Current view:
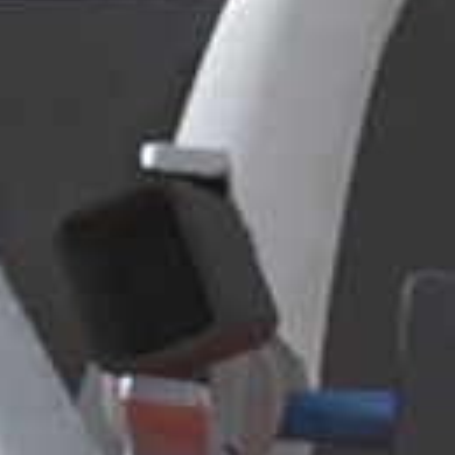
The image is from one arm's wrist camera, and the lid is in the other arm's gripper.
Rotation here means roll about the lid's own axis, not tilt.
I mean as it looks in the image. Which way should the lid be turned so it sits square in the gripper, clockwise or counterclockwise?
clockwise
